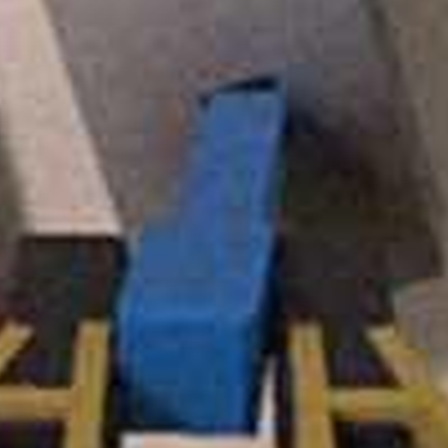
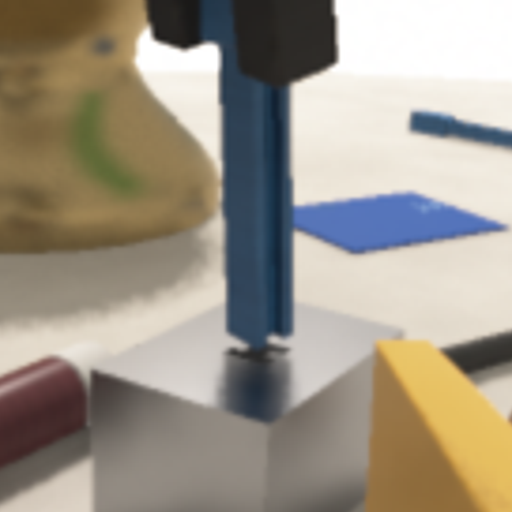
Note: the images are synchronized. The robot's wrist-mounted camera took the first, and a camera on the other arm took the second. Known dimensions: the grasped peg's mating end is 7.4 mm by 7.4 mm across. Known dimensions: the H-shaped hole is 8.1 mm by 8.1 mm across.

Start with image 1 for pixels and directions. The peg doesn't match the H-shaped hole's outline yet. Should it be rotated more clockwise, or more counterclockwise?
It should be rotated more counterclockwise.
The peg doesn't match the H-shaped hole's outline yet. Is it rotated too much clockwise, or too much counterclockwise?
It's rotated too much clockwise.
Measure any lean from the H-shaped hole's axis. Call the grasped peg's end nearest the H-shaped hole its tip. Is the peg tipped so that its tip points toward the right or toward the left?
Its tip points toward the left.
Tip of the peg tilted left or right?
Left
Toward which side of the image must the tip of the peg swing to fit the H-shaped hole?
Right
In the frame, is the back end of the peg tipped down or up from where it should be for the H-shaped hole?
down
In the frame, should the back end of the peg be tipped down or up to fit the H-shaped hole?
up
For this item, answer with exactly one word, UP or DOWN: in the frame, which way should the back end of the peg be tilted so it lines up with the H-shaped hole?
UP
